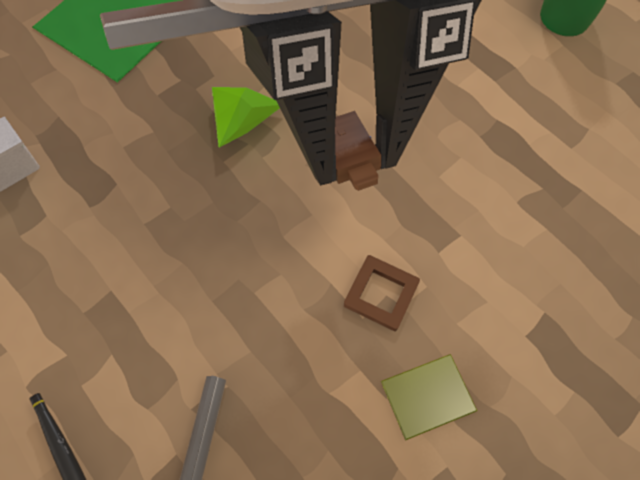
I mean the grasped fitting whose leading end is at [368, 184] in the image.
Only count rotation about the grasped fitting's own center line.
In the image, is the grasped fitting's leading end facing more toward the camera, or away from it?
toward

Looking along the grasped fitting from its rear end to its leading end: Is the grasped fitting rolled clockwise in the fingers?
yes

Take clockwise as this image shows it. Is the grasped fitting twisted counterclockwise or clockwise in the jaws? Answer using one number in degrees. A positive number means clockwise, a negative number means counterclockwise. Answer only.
-7.4
